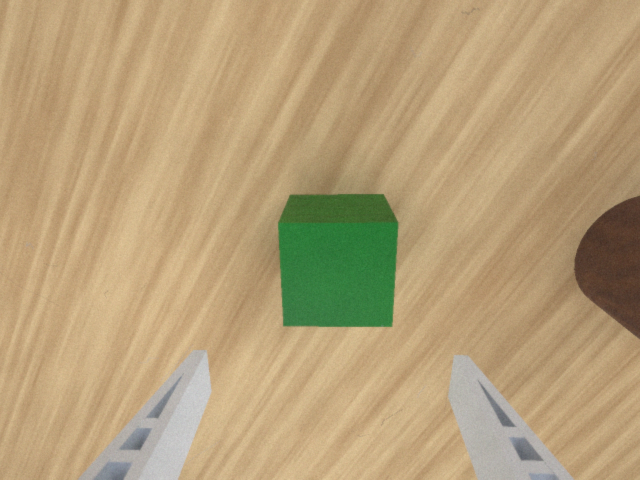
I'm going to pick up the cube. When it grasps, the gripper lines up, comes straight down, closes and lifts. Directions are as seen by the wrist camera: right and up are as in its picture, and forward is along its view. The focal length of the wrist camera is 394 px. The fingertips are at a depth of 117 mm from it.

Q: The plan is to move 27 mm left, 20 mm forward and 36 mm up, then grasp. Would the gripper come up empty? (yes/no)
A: yes

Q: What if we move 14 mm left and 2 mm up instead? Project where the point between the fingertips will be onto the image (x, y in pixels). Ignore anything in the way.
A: [283, 366]

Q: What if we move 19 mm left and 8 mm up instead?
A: [265, 346]

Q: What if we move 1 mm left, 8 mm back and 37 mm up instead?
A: [326, 250]

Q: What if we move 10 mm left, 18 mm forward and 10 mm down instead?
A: [297, 386]

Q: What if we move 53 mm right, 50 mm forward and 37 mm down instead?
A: [450, 421]

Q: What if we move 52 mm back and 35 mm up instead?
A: [336, 272]

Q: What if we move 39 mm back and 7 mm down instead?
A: [333, 477]
